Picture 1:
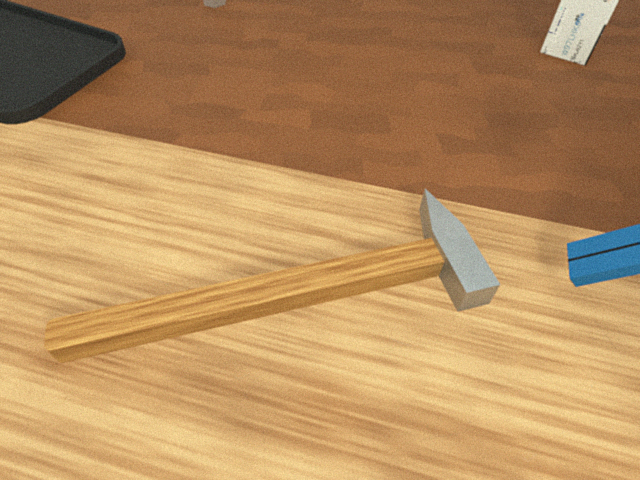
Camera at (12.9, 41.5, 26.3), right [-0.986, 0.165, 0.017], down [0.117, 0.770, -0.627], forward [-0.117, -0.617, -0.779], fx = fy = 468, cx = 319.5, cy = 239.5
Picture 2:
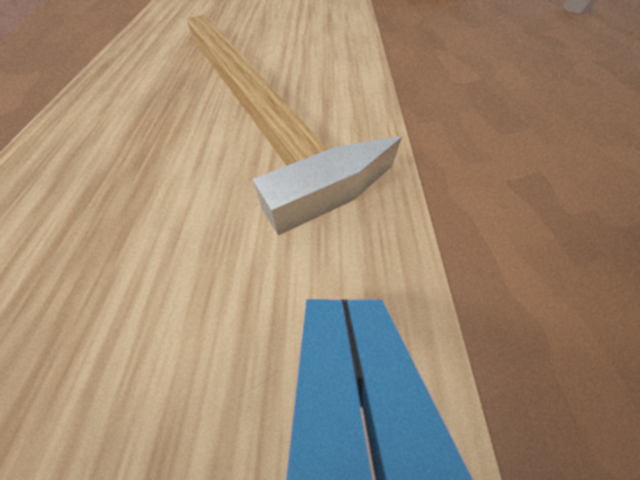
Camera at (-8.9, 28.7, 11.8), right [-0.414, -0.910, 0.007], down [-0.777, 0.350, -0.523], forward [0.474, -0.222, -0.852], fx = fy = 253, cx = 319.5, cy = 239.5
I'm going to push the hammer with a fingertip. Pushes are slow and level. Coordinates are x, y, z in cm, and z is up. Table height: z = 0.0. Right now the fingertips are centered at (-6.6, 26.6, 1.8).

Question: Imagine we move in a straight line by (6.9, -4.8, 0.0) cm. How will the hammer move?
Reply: It slides, and turns counterclockwise by about 10° (seen from above).
